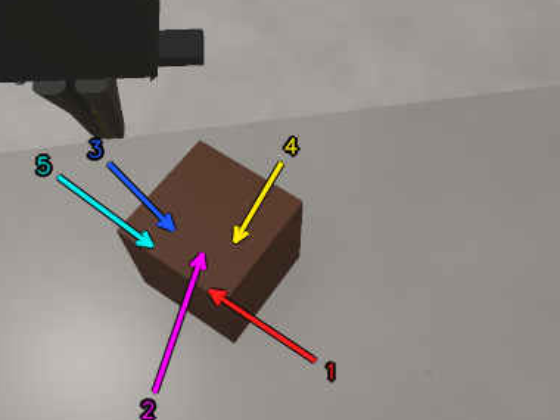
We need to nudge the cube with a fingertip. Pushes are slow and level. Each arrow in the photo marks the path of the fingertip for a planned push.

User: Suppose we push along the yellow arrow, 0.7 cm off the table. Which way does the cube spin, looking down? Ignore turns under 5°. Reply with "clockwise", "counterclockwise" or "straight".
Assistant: straight

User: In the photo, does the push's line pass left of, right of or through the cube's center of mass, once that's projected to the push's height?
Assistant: Through it

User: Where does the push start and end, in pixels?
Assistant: From (280, 163) to (235, 240)
